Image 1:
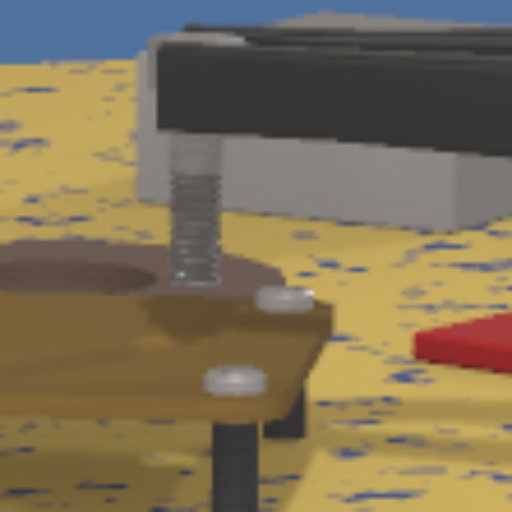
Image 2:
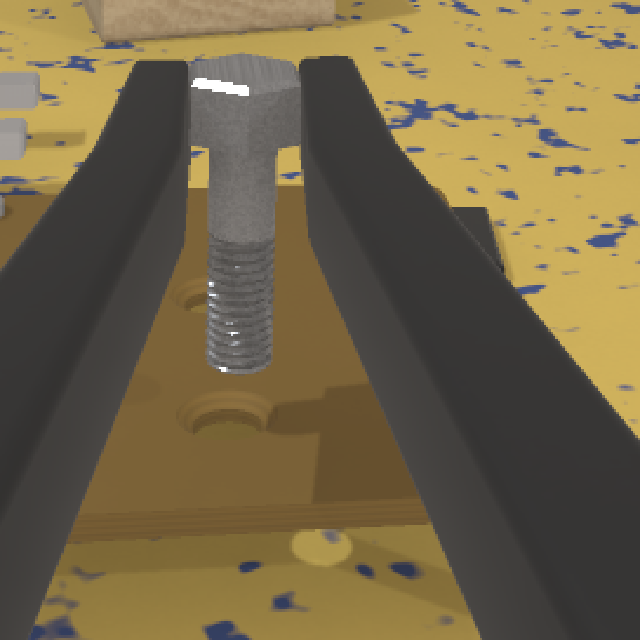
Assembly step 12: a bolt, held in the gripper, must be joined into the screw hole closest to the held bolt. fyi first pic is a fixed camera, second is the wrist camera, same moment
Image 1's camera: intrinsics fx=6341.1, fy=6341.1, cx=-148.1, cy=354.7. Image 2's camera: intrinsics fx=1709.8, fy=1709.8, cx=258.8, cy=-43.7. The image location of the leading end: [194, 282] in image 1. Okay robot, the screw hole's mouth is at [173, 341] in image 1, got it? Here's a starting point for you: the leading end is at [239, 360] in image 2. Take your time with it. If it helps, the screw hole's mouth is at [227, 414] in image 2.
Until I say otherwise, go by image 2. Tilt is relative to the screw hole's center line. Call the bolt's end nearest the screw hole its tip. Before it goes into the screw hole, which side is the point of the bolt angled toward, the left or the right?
It's angled toward the left.

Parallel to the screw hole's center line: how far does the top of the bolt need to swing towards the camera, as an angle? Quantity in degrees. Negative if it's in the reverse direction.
0
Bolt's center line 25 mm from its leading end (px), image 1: [196, 53]
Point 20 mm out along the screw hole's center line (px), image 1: [174, 159]
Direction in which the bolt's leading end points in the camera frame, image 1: [0.00, 0.99, 0.15]
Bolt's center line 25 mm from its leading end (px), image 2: [244, 90]
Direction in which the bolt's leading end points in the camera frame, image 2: [-0.02, 0.97, 0.24]
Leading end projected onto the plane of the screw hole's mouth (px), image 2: [240, 425]
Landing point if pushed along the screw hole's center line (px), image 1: [194, 340]
